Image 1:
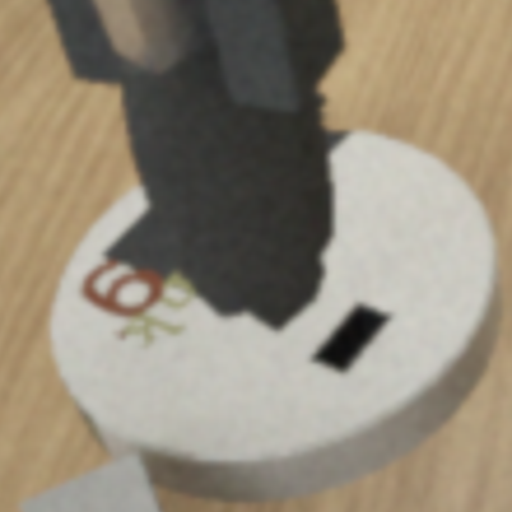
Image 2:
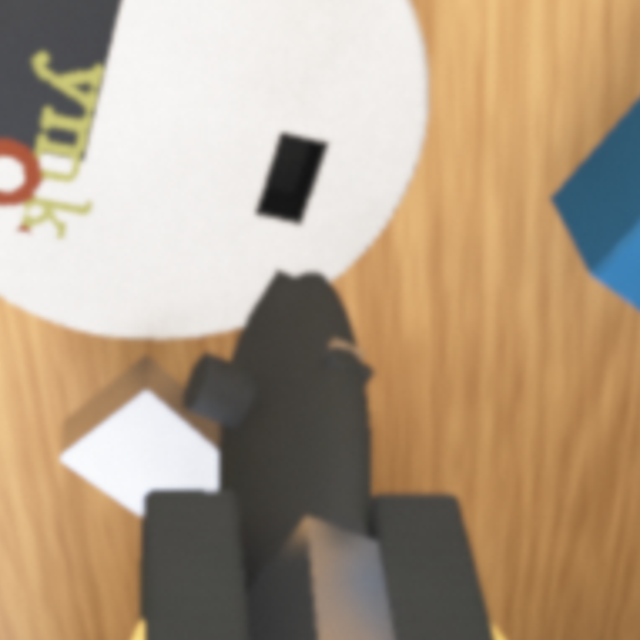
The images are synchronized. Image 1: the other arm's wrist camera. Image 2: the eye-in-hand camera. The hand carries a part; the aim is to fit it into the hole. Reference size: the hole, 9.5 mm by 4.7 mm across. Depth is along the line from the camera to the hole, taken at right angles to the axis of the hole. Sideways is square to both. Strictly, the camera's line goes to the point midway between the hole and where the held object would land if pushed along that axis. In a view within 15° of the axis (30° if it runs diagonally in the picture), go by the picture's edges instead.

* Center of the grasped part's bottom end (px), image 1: (289, 310)
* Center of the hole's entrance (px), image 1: (351, 337)
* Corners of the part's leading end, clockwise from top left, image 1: (261, 321), (301, 288), (318, 299), (278, 333)
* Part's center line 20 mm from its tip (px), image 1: (242, 173)
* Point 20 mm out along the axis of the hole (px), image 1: (319, 209)
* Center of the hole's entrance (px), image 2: (291, 179)
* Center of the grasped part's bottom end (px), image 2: (275, 295)
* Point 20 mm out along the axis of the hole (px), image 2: (312, 282)
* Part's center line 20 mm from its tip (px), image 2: (287, 427)
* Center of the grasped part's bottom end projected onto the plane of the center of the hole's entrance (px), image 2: (266, 237)
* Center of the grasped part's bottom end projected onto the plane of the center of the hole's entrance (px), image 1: (310, 379)
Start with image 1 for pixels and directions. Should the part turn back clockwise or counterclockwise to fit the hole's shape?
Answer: counterclockwise
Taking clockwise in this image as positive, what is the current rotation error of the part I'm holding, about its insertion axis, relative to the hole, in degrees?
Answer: +12°
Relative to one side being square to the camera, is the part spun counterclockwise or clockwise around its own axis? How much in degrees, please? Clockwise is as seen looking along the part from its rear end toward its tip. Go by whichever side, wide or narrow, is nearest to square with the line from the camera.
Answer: 27° counterclockwise
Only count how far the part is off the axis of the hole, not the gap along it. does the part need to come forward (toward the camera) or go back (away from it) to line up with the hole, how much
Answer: back, 5 mm
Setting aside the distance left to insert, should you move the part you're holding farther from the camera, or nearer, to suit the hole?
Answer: Farther
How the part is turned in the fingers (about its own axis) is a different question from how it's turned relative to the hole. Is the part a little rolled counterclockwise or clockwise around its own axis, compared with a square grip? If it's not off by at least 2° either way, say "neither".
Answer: Clockwise
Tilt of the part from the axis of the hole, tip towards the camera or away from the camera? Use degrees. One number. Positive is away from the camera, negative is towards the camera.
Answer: 1
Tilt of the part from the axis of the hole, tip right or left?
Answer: Right
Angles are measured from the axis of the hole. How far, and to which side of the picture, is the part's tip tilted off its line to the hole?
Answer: 2° to the right
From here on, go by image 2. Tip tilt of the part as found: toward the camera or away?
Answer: As found, the tip is tilted 2° toward the camera.
